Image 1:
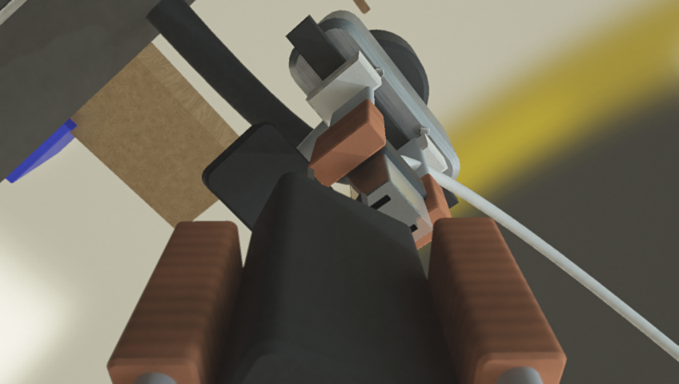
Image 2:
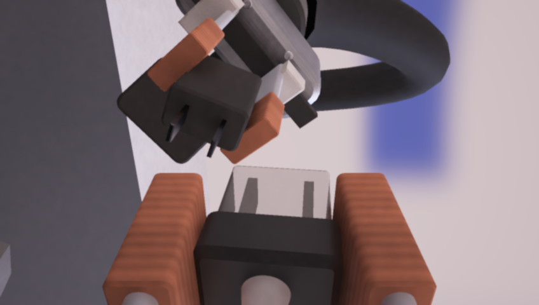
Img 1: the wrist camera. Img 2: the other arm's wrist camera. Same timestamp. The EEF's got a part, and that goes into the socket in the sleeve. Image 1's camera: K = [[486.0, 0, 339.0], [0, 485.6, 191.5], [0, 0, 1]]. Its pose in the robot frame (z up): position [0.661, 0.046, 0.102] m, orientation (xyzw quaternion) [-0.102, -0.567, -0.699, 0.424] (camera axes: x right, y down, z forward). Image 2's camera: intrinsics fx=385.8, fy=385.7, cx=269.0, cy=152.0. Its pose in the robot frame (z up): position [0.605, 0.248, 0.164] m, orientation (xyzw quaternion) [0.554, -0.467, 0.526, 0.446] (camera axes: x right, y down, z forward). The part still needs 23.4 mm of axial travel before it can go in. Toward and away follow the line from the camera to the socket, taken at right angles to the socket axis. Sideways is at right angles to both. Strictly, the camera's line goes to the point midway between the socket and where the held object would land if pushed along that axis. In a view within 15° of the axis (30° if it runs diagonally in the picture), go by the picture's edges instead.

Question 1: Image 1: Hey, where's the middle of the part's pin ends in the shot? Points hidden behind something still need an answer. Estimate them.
(330, 191)

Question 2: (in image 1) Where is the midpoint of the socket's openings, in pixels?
(393, 218)

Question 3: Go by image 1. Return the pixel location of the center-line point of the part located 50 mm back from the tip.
(338, 373)

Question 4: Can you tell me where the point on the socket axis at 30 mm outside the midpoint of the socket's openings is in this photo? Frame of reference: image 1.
(407, 290)

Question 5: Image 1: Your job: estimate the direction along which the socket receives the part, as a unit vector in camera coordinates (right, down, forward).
[-0.02, -0.49, 0.87]

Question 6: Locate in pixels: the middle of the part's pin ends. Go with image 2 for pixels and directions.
(190, 141)

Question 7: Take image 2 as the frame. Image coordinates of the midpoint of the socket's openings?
(280, 192)

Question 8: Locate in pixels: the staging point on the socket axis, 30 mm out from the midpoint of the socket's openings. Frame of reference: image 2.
(289, 133)

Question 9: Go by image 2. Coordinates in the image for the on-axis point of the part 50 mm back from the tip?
(223, 87)

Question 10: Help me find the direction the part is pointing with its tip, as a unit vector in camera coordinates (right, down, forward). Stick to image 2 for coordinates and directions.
[-0.09, 0.46, -0.88]

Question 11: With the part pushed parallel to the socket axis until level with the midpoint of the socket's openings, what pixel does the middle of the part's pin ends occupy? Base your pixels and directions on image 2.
(162, 187)

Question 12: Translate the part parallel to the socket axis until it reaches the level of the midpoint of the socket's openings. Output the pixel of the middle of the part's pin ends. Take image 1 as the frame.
(330, 147)

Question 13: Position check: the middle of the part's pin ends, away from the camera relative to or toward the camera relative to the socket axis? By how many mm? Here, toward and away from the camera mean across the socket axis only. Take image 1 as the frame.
Toward, 24 mm

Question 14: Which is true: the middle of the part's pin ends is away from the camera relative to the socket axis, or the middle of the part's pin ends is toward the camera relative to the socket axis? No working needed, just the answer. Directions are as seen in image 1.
Toward

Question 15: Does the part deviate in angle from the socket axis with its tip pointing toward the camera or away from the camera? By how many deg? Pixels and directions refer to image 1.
Away, 2.4°

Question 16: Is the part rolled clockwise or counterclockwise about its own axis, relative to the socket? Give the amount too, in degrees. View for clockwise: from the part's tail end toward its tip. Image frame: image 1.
Counterclockwise, 21.2°

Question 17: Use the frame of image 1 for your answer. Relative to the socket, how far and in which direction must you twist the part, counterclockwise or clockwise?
Twist it 21.2° clockwise.

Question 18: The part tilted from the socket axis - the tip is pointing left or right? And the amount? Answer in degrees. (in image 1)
Left, 1.4°

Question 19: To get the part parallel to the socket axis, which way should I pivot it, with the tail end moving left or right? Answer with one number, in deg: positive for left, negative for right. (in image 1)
+1.4

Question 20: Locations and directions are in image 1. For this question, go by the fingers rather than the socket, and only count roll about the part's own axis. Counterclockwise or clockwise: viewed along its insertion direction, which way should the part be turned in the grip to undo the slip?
It should be turned counterclockwise in the grip.

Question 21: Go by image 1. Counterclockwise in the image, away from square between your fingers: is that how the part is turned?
No
